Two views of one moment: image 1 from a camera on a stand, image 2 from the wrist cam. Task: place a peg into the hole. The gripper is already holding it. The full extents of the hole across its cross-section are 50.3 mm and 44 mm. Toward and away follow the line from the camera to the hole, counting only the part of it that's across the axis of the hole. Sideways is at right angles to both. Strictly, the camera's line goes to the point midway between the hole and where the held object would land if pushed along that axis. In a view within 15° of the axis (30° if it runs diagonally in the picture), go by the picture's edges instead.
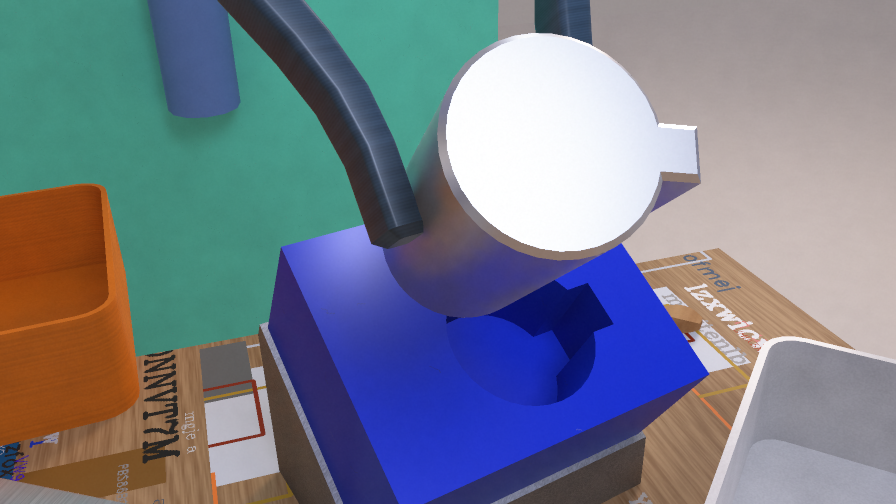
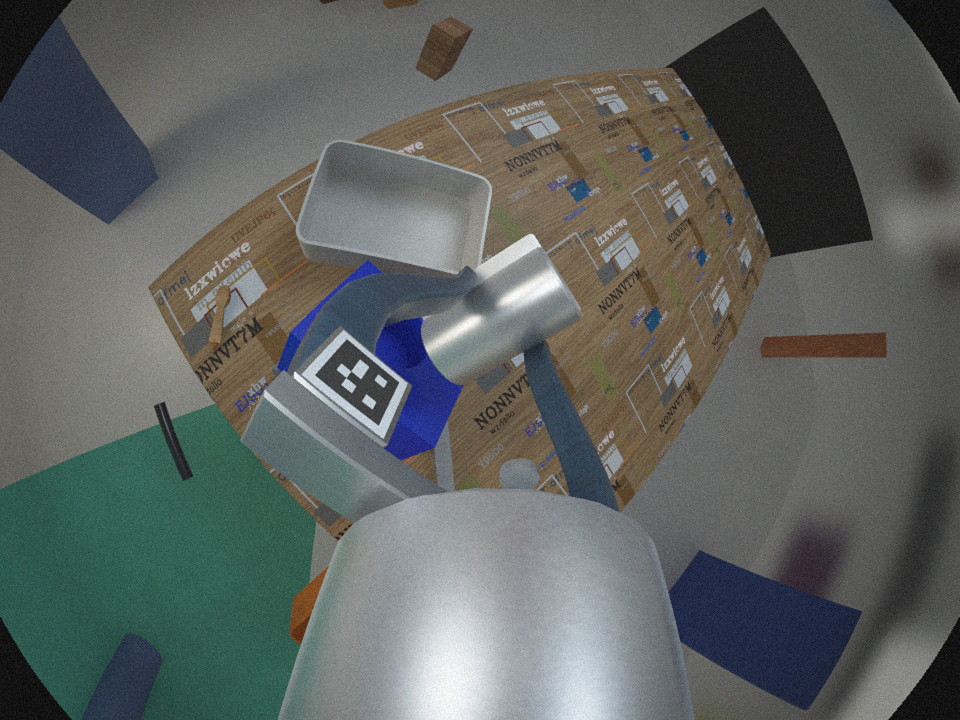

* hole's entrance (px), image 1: (522, 332)
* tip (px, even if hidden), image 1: (461, 238)
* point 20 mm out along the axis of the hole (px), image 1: (547, 296)
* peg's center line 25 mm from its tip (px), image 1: (487, 211)
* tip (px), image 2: (444, 351)
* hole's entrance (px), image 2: (398, 334)
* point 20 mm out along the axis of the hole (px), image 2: (414, 318)
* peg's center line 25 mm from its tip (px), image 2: (484, 327)
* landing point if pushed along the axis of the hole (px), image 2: (413, 375)
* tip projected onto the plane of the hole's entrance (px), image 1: (429, 304)

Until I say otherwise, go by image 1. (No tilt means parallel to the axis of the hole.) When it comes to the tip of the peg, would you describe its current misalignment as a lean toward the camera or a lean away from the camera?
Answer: Away

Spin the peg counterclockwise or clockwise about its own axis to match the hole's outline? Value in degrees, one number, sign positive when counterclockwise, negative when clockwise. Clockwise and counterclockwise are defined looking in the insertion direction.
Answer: 23
